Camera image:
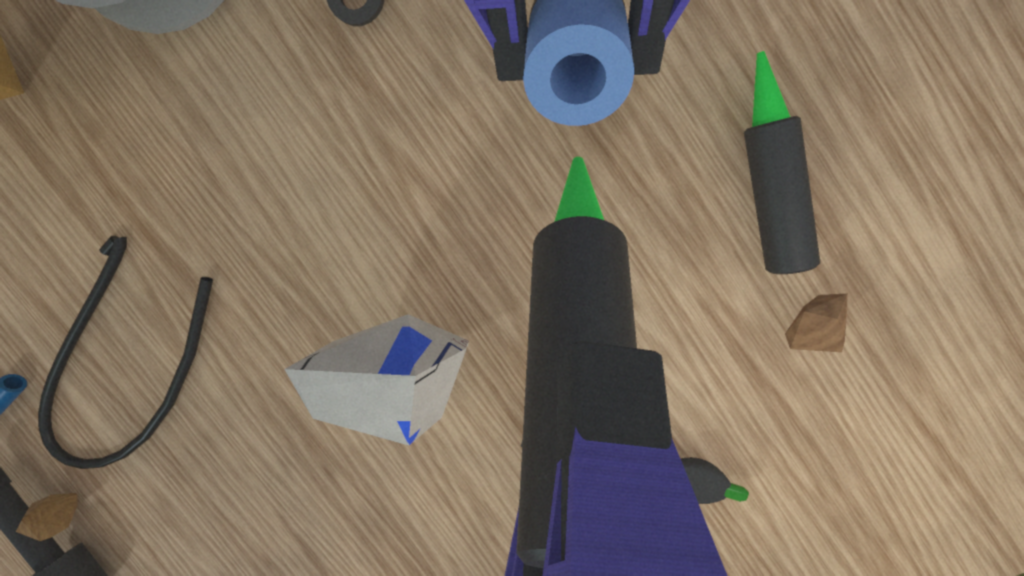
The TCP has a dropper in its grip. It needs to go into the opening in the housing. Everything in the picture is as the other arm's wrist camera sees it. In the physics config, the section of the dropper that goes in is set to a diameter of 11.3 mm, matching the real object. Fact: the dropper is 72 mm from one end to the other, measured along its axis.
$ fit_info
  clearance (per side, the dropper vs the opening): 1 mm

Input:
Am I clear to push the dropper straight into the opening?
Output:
Yes. It's lined up and straight, so push it straight in.
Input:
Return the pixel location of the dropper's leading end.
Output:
(578, 160)
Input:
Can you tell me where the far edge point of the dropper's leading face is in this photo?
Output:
(578, 164)
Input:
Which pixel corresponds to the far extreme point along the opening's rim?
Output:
(578, 104)
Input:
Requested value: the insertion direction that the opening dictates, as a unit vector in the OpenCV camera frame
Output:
[0.06, -0.82, 0.57]
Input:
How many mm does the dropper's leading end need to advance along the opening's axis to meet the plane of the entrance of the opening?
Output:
28.3 mm
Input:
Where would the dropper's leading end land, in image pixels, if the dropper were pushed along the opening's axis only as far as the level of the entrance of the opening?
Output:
(576, 81)
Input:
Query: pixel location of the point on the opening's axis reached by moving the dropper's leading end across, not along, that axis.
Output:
(579, 159)
